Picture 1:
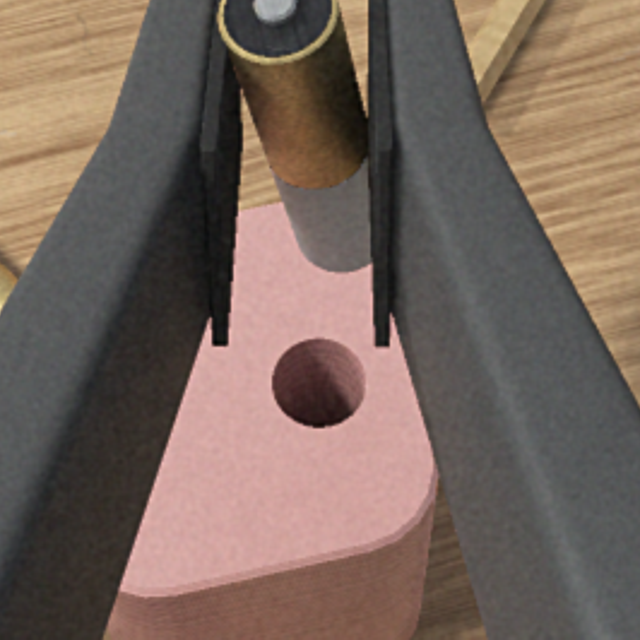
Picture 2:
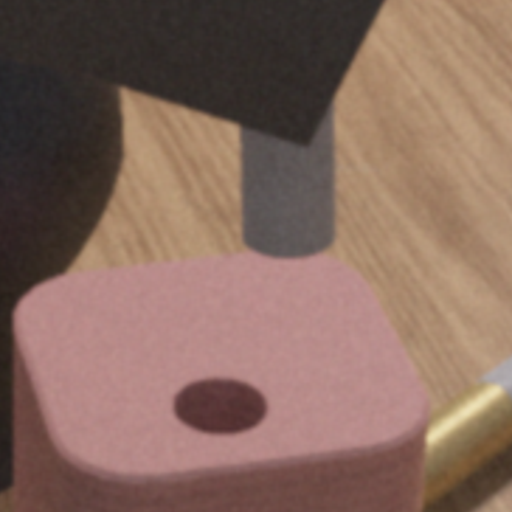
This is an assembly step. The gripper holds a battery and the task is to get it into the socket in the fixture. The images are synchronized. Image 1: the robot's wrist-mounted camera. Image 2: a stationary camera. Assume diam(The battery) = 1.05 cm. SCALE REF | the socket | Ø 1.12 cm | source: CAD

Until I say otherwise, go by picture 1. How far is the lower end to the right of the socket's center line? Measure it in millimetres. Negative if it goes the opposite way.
3.0
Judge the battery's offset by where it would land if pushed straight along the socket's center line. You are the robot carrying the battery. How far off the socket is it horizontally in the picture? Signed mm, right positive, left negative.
+3.0 mm
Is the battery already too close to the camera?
No
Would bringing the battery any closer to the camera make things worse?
No
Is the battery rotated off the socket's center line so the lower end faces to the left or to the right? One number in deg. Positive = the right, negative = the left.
7.5
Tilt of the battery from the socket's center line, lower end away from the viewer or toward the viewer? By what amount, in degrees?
away, 3.2°
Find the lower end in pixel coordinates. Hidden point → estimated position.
[343, 229]
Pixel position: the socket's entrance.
[319, 382]
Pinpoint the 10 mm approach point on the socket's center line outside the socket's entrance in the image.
[317, 346]
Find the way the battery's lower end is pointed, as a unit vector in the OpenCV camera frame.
[0.17, 0.55, 0.82]
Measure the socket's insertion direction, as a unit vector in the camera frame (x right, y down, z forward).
[0.04, 0.60, 0.80]
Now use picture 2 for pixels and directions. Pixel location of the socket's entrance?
[220, 406]
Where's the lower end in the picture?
[289, 240]
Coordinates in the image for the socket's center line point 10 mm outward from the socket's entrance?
[223, 336]
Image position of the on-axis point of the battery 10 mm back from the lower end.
[287, 158]
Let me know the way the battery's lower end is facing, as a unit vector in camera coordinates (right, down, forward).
[0.02, 0.92, 0.40]
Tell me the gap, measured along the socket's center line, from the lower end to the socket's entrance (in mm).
25.2 mm
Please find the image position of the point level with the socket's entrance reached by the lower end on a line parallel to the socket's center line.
[278, 421]
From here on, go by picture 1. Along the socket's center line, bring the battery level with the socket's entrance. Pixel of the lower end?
[343, 330]
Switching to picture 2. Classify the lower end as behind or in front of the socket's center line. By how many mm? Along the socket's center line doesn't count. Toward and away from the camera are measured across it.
in front, 2.5 mm
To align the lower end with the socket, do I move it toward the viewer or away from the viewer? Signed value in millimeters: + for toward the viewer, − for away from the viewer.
-2.5
